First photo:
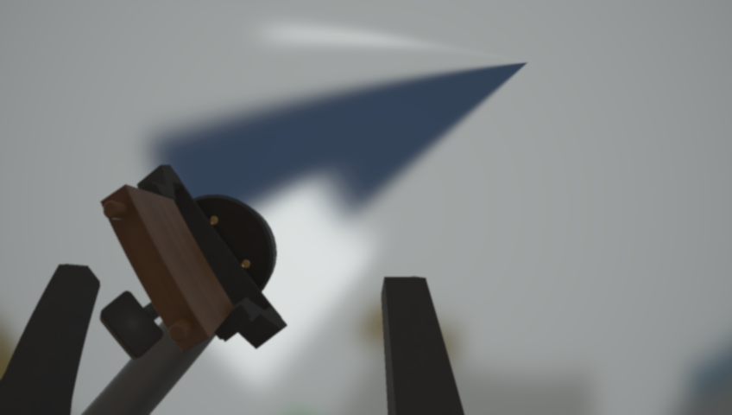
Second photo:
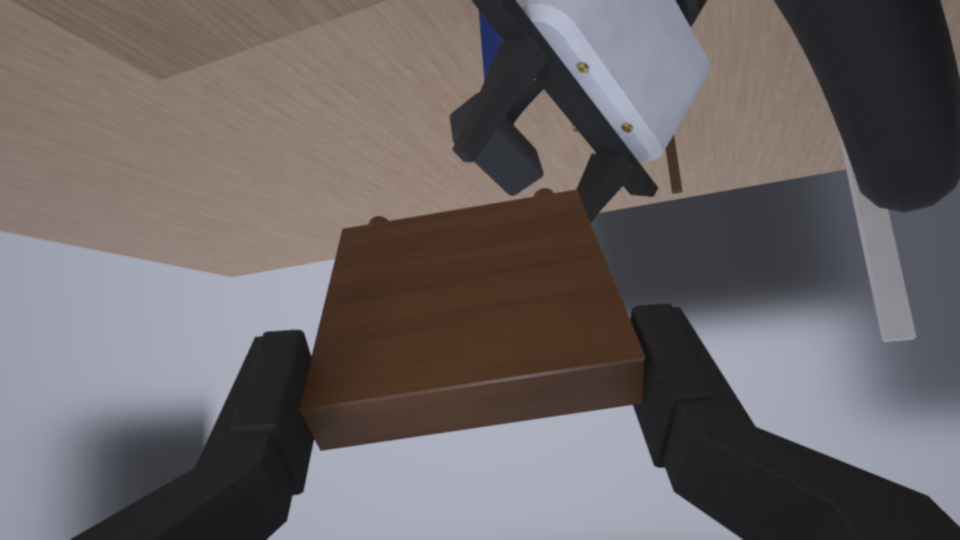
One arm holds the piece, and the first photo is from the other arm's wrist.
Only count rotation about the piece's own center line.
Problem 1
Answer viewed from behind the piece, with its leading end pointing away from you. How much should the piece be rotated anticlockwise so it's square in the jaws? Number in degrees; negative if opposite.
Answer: -6.5
